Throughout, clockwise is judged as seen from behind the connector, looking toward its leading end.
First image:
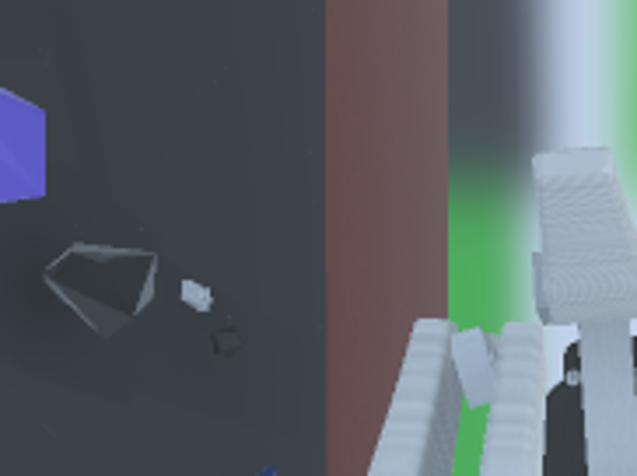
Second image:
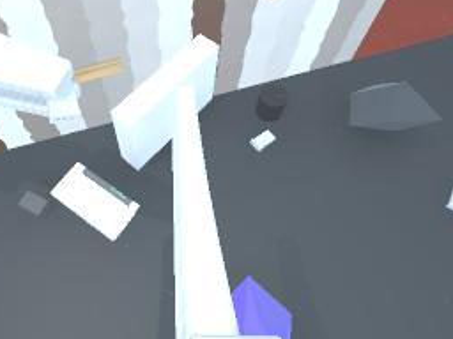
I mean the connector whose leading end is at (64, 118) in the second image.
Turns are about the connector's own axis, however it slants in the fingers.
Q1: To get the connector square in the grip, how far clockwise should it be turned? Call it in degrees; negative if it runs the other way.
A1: 18
